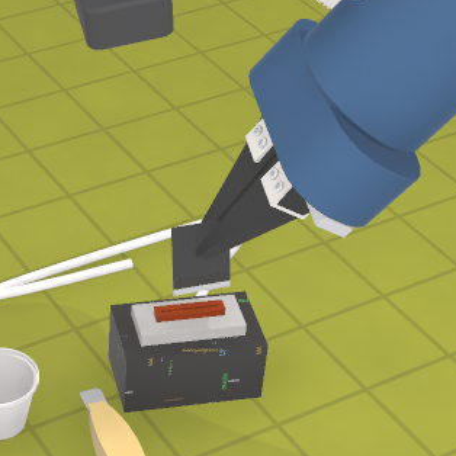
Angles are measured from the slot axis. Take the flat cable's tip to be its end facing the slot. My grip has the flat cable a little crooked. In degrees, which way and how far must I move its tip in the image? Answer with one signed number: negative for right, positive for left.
4.4°

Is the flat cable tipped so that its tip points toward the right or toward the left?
Its tip points toward the right.

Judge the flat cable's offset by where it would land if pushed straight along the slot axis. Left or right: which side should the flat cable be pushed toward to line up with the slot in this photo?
left

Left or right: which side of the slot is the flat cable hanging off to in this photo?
right

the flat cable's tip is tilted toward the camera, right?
no

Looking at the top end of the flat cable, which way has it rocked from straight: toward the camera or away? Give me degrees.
Toward the camera, 4.9°

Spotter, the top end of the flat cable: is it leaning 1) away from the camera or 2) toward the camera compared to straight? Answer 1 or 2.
2
